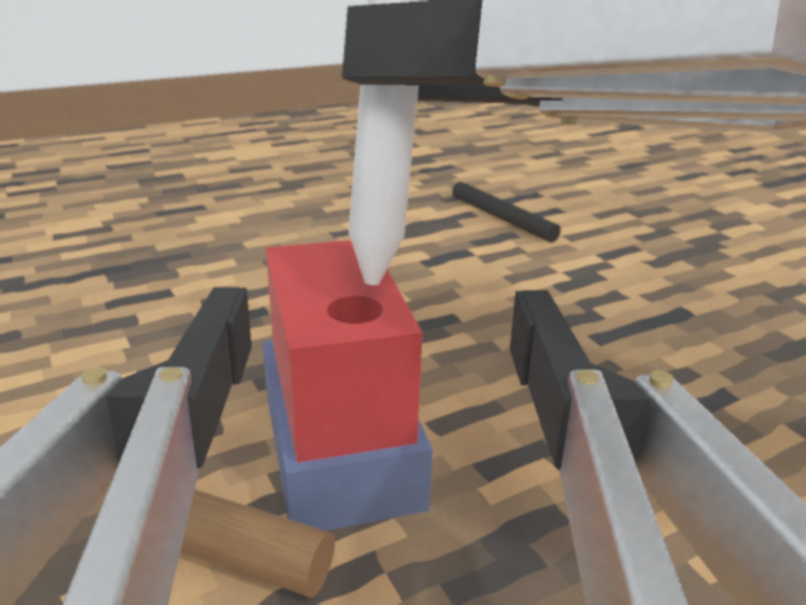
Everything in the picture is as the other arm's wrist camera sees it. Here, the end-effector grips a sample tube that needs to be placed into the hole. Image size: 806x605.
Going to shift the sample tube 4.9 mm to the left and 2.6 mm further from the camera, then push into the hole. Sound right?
Not yet. Swing the sample tube's back end 5° to the left and 21° nearer to the camera, pivoting on its lower end. Then make that move, and push it straight in.
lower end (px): [371, 283]
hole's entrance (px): [355, 309]
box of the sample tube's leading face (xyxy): [365, 282, 378, 284]
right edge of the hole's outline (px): [383, 309]
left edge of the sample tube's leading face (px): [365, 283]
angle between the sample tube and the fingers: 90°
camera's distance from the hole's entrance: 20.9 cm
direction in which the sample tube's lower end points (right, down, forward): [-0.09, 0.99, 0.14]
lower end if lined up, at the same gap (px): [354, 279]
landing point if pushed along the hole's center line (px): [371, 313]
